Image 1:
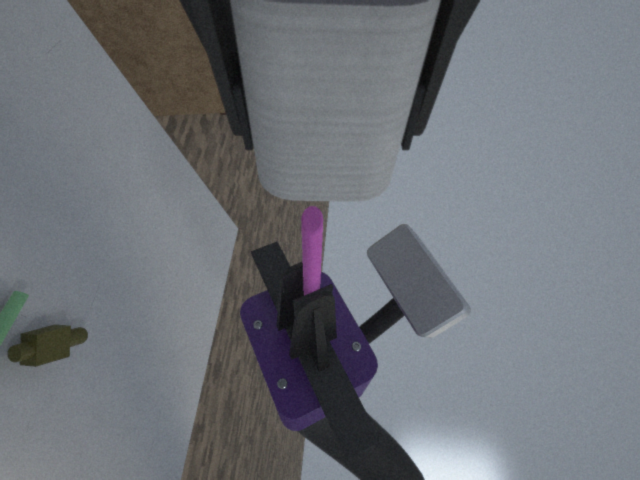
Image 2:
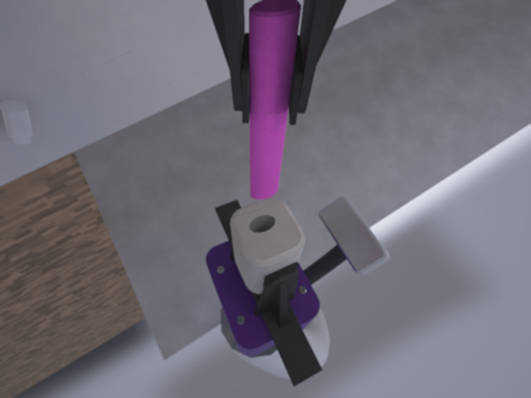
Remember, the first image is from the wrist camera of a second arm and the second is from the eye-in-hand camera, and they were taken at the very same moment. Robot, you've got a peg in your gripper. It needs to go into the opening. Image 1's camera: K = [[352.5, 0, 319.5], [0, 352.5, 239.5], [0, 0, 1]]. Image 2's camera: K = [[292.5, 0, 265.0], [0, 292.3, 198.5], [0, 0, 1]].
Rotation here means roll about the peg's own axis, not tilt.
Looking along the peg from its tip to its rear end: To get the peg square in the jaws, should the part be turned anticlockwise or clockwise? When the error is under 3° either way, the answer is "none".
Anticlockwise
